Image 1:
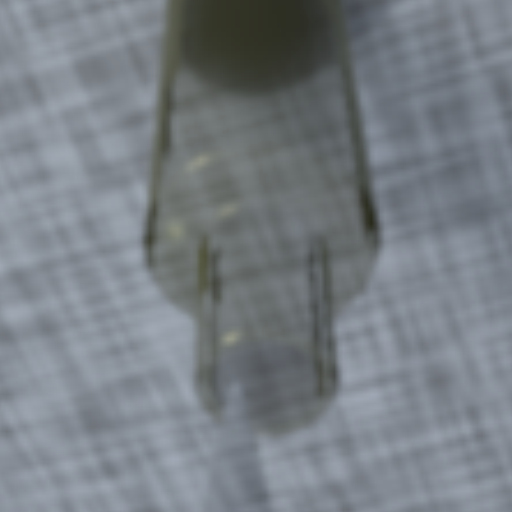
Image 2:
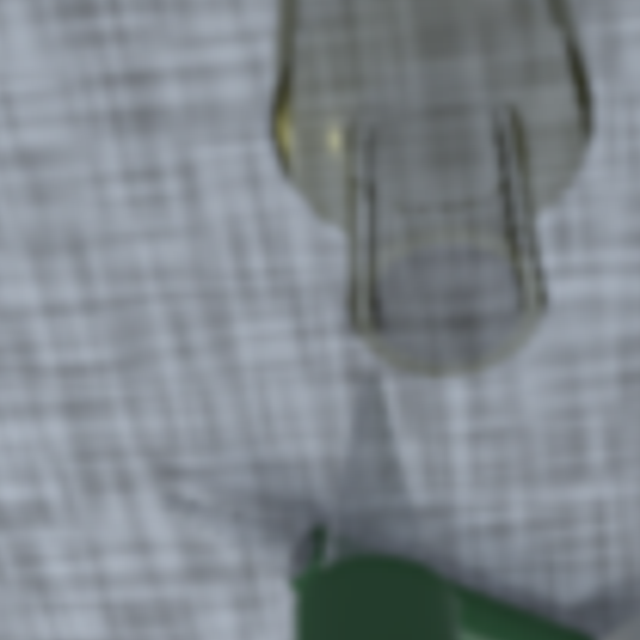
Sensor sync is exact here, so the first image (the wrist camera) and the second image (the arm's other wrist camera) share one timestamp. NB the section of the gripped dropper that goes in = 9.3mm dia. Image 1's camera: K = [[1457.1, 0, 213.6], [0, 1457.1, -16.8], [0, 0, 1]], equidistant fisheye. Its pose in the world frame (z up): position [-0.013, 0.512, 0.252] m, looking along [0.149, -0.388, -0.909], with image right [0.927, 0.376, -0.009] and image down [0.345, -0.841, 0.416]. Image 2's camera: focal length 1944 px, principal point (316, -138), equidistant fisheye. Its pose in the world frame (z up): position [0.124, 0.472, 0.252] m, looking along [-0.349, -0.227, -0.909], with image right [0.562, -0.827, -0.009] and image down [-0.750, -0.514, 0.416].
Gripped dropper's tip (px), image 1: (236, 388)
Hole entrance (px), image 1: (267, 385)
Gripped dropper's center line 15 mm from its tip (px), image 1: (237, 473)
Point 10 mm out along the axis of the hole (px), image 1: (268, 437)
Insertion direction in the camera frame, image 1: [0.01, -0.42, 0.91]
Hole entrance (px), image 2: (447, 305)
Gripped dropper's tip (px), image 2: (370, 383)
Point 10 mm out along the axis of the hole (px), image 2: (453, 372)
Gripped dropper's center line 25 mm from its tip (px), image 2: (374, 578)
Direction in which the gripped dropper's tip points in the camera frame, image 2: [0.01, -0.42, 0.91]
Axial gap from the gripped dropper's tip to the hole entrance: 8.4 mm
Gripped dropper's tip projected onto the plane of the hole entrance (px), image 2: (369, 326)
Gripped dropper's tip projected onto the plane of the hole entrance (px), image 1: (236, 345)

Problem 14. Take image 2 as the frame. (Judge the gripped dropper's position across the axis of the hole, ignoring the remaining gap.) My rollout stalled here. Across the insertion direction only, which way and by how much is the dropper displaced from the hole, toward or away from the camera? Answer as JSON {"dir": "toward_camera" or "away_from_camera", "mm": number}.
{"dir": "away_from_camera", "mm": 2.1}

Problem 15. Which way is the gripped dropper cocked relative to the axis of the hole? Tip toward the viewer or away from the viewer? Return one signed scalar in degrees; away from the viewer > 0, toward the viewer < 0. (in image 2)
0

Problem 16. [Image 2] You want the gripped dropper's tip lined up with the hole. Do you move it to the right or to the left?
Right

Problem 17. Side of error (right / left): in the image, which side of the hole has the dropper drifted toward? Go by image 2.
Left

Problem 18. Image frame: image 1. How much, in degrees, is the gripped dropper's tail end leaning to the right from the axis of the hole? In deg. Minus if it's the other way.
0
